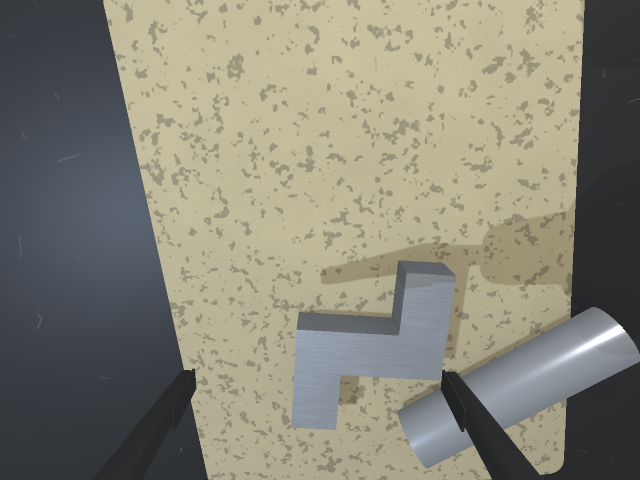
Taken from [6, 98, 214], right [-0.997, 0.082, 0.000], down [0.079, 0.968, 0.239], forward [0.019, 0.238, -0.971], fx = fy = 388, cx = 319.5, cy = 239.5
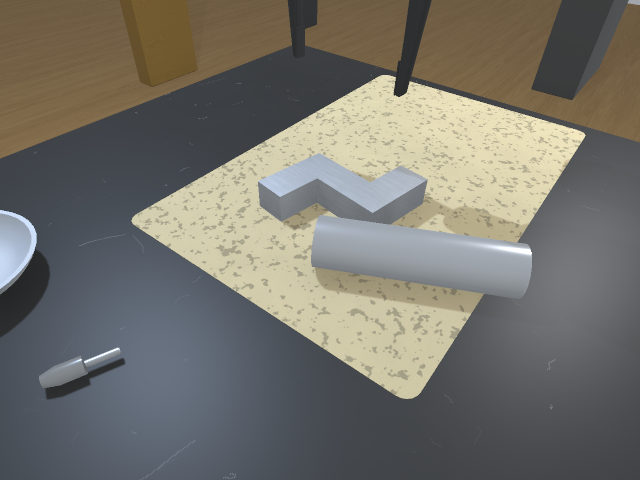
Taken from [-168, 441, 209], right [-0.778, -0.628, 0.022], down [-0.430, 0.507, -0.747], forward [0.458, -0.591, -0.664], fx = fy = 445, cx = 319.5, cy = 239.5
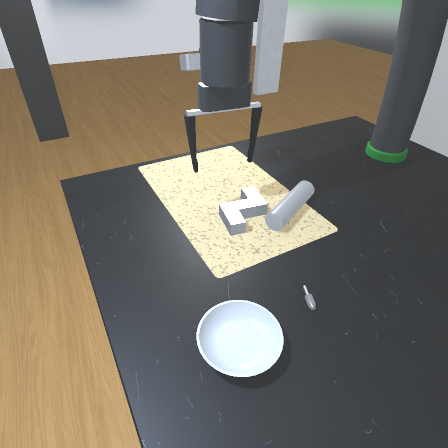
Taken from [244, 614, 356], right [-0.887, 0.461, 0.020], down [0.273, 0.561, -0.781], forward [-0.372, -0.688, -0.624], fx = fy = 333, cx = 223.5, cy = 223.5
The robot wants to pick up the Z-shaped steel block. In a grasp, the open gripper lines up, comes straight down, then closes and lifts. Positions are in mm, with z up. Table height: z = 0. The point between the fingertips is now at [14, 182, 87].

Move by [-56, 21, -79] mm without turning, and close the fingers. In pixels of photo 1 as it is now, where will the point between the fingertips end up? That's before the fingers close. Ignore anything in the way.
[418, 323]

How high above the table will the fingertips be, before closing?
7 mm

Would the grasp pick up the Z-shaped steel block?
No
